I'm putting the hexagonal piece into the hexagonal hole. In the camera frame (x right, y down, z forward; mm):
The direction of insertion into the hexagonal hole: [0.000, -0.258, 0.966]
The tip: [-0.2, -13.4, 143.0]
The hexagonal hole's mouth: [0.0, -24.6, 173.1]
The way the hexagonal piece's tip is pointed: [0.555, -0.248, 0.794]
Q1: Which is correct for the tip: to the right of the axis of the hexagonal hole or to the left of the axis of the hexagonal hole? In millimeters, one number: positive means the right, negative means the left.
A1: -0.2
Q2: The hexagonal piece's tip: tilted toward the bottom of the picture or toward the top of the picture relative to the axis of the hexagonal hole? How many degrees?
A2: up, 2°
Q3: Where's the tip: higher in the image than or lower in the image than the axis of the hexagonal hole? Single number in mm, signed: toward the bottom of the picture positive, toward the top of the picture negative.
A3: 3.1
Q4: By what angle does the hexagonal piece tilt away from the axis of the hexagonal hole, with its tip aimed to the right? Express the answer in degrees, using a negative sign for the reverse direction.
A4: 34
